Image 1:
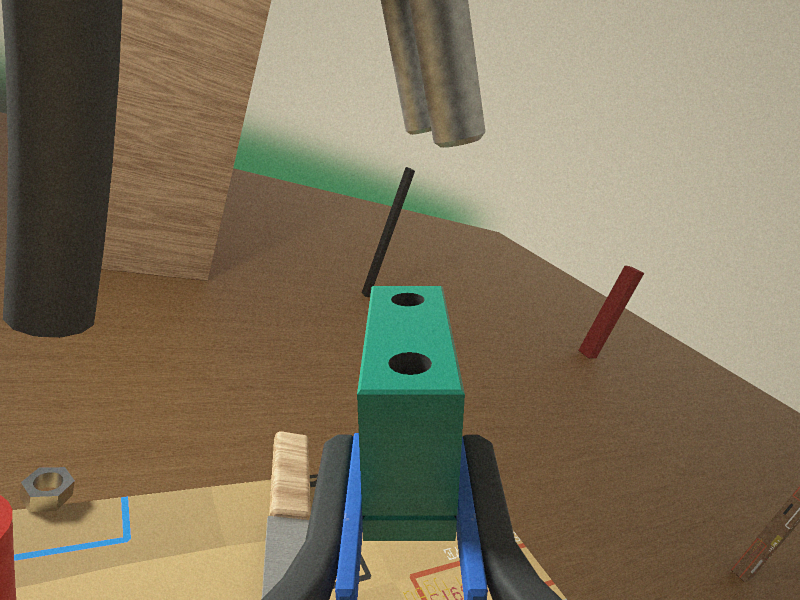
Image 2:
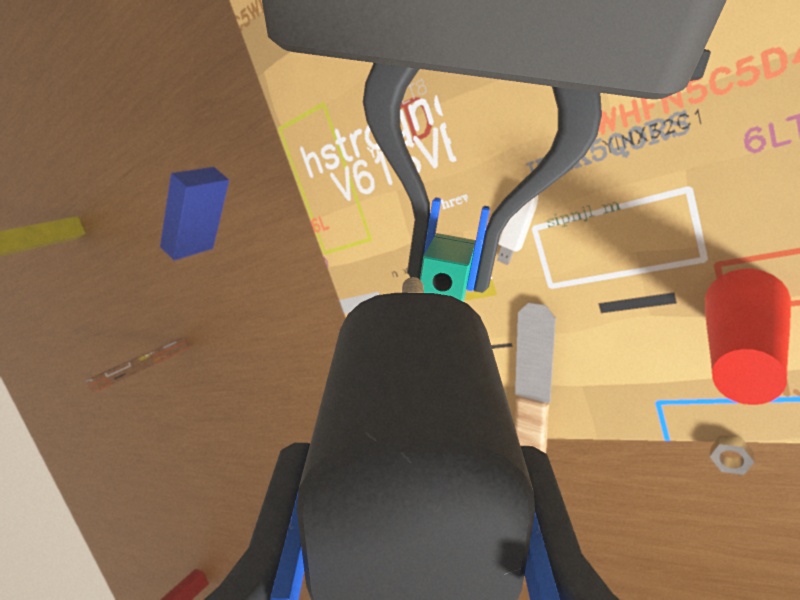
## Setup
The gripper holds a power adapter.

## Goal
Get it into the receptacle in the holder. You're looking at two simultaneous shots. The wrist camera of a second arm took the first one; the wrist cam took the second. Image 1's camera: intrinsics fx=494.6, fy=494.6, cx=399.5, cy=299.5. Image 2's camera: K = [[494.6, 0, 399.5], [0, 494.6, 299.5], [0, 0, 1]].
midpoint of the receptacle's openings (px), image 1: (408, 327)
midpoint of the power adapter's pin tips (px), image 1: (439, 136)
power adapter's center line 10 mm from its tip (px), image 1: (420, 26)
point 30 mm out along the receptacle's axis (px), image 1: (410, 92)
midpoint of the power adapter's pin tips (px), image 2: (412, 326)
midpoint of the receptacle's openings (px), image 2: (436, 314)
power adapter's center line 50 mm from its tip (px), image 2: (414, 521)
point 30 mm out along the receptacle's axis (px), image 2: (415, 372)
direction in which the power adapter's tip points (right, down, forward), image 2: [0.02, -0.43, 0.90]
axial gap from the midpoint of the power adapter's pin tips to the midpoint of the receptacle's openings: 2.6 cm
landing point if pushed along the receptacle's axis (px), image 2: (431, 283)
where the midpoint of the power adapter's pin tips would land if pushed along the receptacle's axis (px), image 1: (432, 359)
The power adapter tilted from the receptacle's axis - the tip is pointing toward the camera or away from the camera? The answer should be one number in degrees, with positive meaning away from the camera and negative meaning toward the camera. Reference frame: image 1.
-1
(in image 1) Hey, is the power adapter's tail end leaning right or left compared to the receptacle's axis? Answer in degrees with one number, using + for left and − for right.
12
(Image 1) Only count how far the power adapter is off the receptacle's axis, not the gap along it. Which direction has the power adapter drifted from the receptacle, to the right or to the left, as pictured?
It has drifted to the right.
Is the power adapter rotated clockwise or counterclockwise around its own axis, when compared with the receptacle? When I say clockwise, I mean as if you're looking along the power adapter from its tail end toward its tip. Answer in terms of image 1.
counterclockwise
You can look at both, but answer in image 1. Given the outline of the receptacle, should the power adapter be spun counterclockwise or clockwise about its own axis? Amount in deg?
clockwise, 7 degrees
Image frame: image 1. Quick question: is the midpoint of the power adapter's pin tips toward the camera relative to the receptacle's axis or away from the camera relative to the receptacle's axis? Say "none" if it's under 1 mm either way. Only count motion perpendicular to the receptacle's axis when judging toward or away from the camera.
toward
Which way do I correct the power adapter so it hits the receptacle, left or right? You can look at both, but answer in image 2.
right
